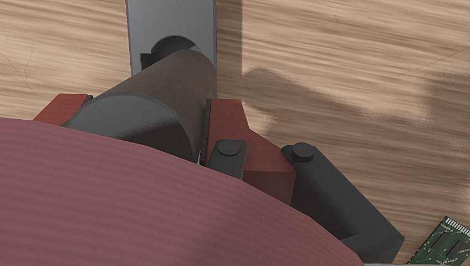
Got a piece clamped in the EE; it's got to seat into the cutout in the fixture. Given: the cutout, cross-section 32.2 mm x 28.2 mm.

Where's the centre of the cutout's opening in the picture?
[176, 64]

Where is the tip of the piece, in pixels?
[188, 78]

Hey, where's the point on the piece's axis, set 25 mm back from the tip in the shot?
[180, 89]

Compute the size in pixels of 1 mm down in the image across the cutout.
1.9

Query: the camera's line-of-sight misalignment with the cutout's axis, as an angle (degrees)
9

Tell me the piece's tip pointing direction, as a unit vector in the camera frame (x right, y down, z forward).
[-0.01, -0.30, 0.95]

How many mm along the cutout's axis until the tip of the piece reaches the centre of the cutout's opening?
Hard to tell from nearly end-on: roughly 24 to 45 mm. A side view would help.

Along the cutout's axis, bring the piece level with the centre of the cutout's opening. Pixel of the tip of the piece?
[193, 69]

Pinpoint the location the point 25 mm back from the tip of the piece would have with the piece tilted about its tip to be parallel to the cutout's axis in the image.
[182, 87]

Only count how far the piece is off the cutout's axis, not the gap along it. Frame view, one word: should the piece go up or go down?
up

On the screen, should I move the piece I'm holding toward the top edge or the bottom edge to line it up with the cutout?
top

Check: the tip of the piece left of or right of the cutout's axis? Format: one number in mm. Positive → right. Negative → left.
9.0

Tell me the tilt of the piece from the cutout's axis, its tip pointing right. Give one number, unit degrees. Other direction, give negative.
2

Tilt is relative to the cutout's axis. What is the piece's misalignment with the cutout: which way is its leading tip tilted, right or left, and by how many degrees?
Right, 2 degrees

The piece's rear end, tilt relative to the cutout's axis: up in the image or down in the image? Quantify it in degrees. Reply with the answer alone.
1° down

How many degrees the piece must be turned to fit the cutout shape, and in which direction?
2° counterclockwise

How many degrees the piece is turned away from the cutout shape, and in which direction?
2° clockwise
